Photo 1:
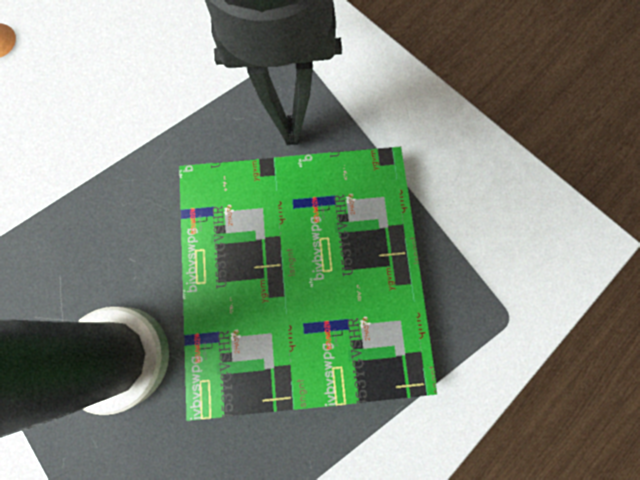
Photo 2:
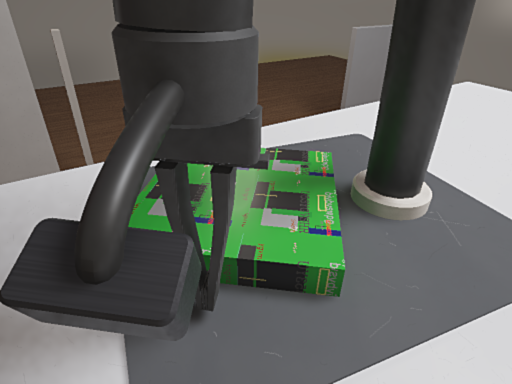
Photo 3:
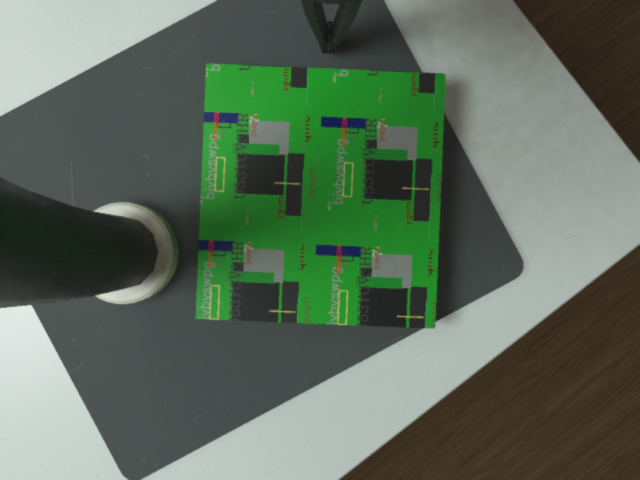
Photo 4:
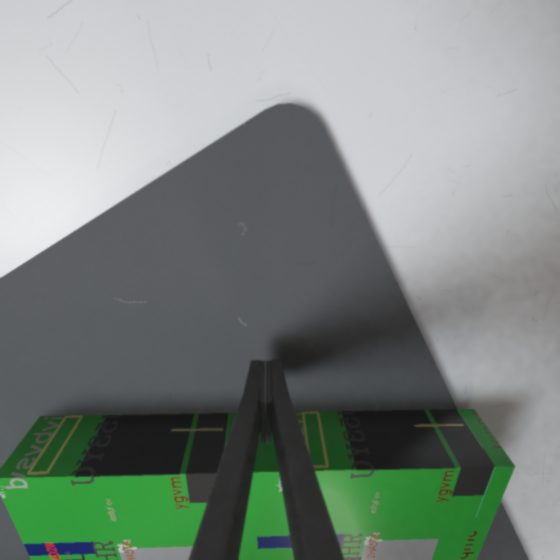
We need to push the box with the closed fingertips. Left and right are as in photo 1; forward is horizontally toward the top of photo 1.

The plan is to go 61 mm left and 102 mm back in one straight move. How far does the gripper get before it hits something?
About 25 mm
